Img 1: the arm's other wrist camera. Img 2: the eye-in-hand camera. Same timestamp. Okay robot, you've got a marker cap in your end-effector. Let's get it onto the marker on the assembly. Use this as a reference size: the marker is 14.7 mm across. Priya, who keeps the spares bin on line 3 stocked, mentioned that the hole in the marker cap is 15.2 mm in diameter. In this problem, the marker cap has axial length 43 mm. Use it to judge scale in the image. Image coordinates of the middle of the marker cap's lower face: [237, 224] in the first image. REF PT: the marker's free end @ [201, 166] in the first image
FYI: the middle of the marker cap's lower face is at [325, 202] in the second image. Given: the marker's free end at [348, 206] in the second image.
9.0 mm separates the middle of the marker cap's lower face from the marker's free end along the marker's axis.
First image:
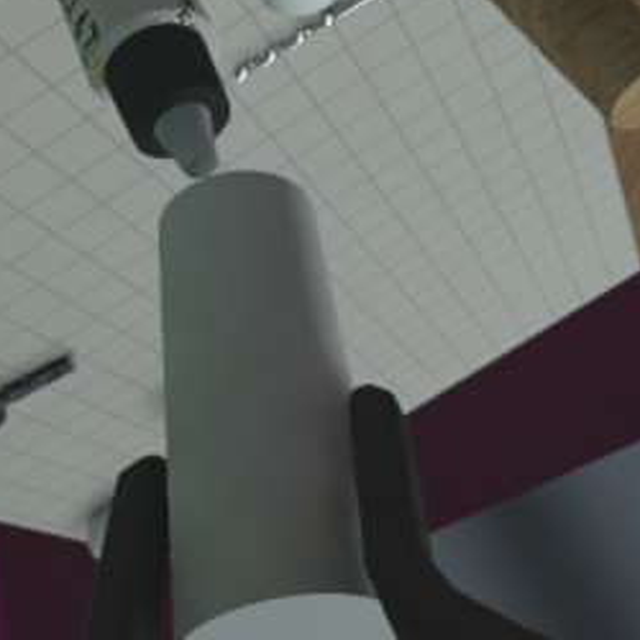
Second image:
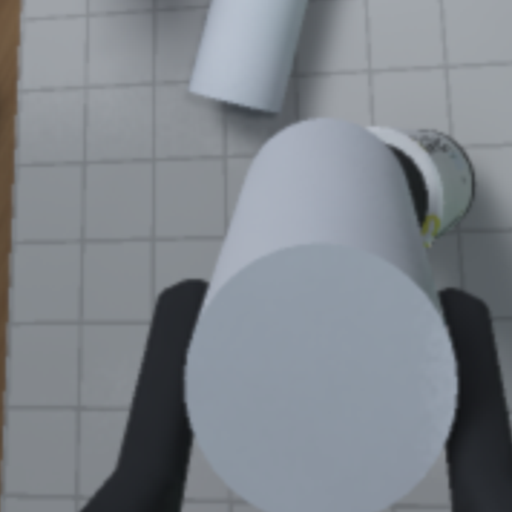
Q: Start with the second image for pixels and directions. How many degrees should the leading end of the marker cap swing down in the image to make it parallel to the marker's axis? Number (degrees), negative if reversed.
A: 12
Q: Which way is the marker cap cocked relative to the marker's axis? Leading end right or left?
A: Left
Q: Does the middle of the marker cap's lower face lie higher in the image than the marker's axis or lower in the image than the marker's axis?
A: Higher
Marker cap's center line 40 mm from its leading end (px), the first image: [285, 600]
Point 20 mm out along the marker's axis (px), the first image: [263, 305]
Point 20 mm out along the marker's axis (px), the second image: [311, 219]
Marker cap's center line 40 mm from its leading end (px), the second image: [321, 361]
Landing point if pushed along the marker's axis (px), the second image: [341, 198]
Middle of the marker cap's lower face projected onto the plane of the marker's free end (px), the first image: [210, 166]
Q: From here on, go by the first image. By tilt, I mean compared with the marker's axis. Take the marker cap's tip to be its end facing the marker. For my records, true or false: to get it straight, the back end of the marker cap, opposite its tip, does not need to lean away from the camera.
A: False
